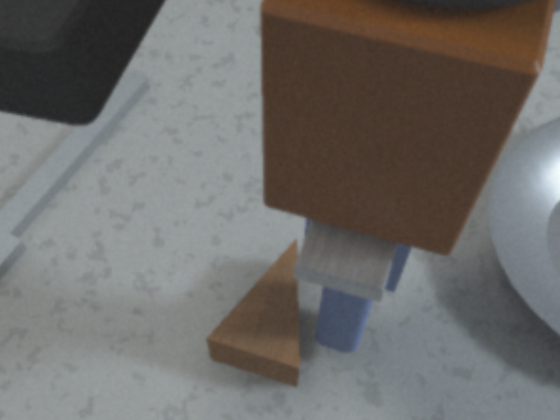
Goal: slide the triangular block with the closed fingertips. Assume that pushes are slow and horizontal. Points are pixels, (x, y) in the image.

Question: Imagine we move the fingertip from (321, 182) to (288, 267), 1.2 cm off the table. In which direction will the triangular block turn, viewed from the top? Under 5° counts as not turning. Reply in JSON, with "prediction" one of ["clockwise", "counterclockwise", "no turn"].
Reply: {"prediction": "no turn"}
